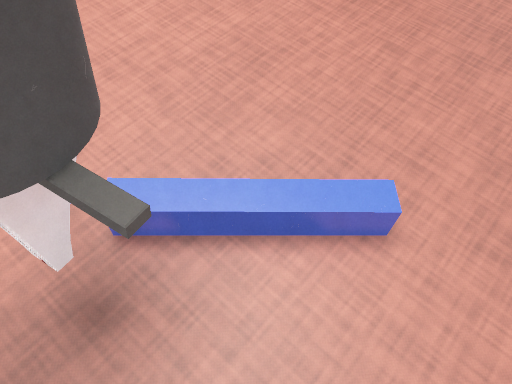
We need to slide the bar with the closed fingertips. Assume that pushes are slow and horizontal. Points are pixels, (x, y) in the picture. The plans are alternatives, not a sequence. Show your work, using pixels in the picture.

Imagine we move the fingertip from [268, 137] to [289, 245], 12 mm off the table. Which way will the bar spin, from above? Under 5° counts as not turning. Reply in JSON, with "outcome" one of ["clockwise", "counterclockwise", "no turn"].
Center of mass: [252, 207]
Looking along the push, its line passes 18 mm left of the center of mass.
Pushing on the left turns it clockwise.
Answer: {"outcome": "clockwise"}

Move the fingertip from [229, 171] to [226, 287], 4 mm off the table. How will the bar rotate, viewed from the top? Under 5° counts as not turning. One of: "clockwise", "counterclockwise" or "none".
Center of mass: [252, 207]
Looking along the push, its line passes 14 mm right of the center of mass.
Pushing on the right turns it counterclockwise.
Answer: counterclockwise
